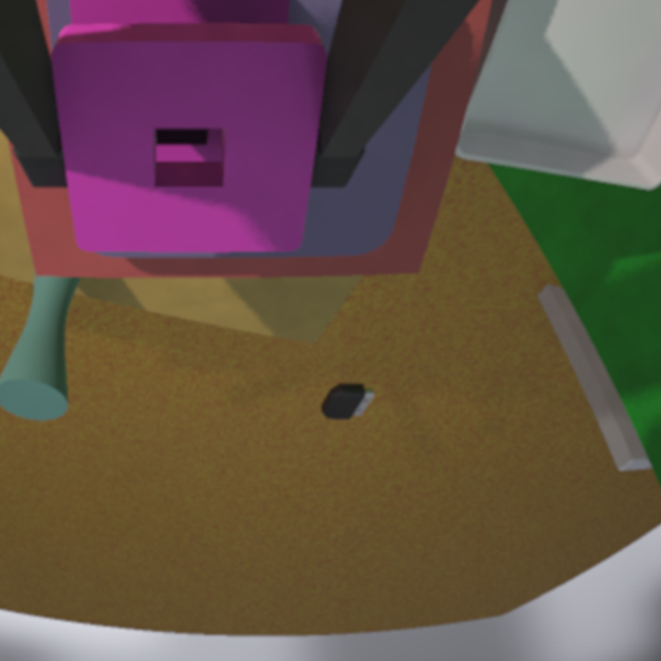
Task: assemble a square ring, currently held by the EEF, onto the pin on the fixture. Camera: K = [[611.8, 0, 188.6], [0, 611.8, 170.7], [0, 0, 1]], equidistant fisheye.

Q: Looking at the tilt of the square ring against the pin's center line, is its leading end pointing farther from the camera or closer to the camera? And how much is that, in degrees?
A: 0°
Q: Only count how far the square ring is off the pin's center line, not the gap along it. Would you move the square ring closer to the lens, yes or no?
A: No
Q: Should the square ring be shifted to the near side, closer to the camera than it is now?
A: No
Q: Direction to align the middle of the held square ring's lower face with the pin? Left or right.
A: left
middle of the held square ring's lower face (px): (189, 133)
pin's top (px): (179, 121)
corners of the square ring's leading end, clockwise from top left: (59, 24), (318, 24), (294, 224), (83, 224)
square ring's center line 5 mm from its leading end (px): (189, 147)
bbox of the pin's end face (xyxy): [149, 95, 208, 145]
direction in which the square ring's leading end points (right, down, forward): [0.00, -0.58, 0.82]
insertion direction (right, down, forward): [0.00, -0.58, 0.82]
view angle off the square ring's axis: 32°
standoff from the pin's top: 6.4 mm
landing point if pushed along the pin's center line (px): (189, 118)
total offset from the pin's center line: 2.2 mm
